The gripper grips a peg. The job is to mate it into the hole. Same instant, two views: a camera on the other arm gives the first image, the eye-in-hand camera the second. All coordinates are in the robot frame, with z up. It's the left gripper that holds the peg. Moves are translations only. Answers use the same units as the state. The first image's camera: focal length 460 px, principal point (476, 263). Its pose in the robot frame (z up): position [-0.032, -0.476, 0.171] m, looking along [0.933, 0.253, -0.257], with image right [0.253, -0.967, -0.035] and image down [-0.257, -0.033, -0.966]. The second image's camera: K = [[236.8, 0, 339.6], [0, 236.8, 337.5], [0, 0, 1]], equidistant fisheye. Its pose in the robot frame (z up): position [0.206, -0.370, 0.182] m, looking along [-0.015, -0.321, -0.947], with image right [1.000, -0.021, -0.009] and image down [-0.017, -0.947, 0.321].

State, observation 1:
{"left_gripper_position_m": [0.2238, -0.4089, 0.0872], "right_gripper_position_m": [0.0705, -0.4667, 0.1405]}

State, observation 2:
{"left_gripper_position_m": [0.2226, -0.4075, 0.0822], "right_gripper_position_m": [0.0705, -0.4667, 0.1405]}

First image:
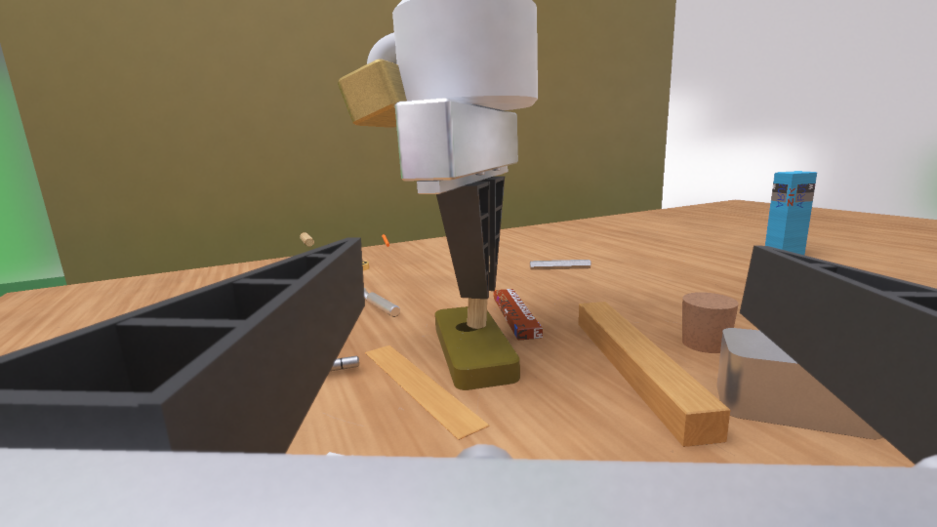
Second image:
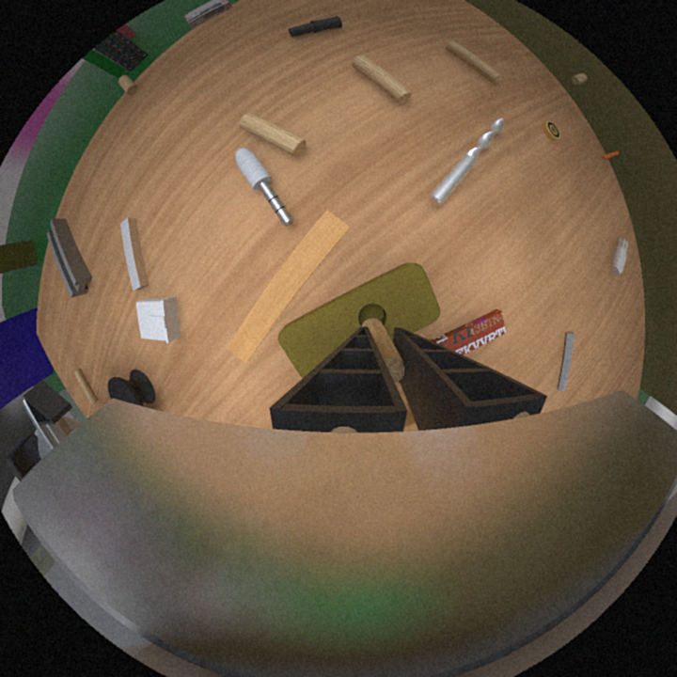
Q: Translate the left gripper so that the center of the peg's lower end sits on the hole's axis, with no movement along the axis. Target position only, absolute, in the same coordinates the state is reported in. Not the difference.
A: [0.2229, -0.4018, 0.0822]
